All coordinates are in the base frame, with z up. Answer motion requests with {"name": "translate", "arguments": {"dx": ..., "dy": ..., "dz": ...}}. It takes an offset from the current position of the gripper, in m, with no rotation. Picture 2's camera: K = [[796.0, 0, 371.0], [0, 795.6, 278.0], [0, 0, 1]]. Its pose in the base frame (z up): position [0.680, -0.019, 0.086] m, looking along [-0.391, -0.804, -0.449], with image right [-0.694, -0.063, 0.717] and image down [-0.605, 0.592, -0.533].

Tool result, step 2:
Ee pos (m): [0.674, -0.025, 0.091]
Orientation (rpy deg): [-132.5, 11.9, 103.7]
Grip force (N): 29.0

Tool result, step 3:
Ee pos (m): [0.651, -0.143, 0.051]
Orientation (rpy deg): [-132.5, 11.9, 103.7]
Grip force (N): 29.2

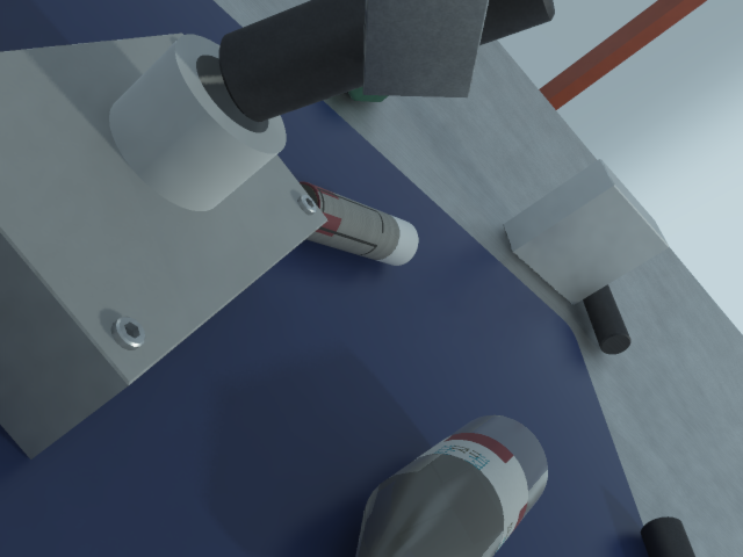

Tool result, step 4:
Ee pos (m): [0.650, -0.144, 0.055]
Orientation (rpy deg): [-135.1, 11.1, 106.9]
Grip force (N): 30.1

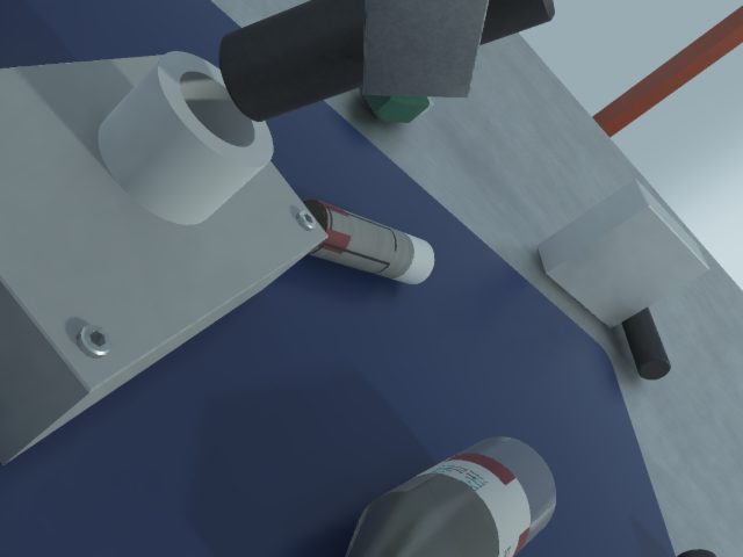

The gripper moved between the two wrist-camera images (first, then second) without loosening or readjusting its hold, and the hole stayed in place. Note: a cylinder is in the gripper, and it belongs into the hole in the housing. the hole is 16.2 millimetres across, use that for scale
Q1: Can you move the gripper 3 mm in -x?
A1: {"name": "translate", "arguments": {"dx": -0.003, "dy": 0.000, "dz": 0.000}}

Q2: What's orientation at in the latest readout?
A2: [-135.1, 11.1, 106.9]
